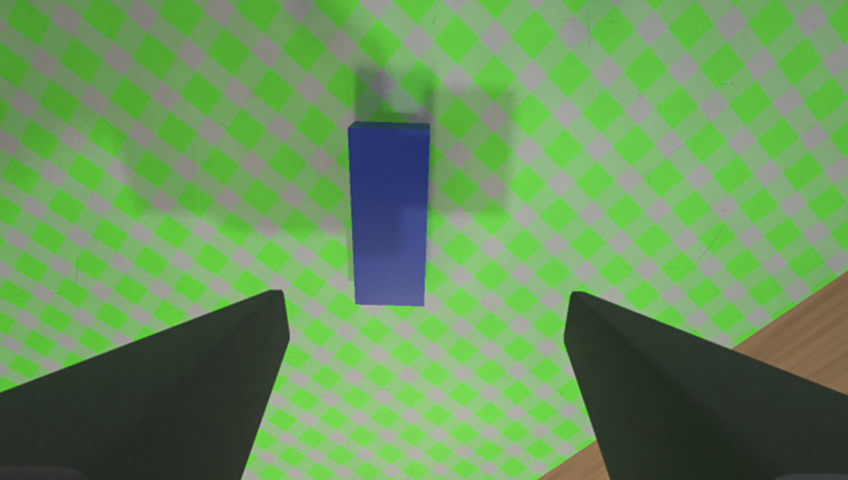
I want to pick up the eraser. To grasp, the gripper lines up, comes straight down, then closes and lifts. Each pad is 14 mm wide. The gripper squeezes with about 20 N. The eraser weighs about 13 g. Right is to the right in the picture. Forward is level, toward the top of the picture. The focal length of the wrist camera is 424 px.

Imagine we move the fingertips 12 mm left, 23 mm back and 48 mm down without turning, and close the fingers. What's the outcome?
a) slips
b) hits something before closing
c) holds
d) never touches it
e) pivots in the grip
c

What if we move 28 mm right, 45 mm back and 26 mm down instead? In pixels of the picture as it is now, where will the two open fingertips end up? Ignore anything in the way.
[416, 387] and [611, 389]

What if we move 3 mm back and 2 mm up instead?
[286, 328] and [567, 330]

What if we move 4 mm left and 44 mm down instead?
[317, 237] and [514, 238]

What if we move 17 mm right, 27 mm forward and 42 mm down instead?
[377, 155] and [595, 156]
